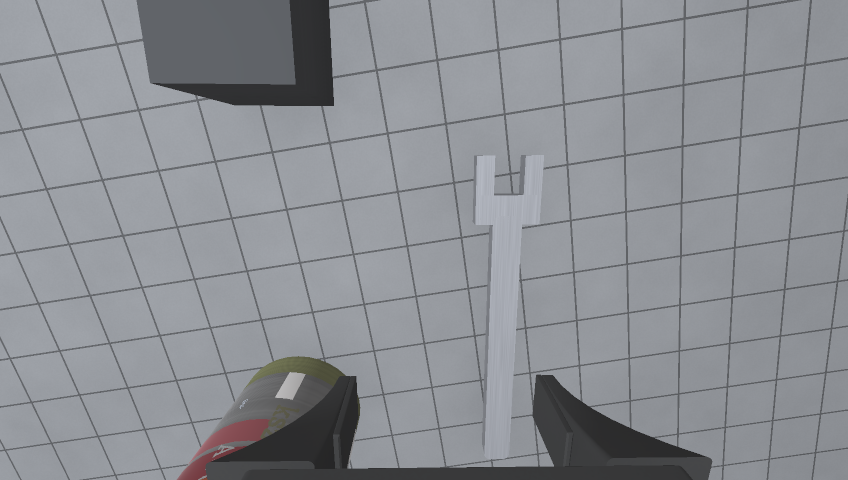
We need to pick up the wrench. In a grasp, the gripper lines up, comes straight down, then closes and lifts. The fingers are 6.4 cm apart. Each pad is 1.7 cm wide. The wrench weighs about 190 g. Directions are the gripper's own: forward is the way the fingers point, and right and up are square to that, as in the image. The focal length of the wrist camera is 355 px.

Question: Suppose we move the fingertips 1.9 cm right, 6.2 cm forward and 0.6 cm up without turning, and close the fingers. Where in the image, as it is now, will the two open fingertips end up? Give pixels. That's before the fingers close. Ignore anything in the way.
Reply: (413, 308) and (533, 308)

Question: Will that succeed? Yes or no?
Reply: Yes
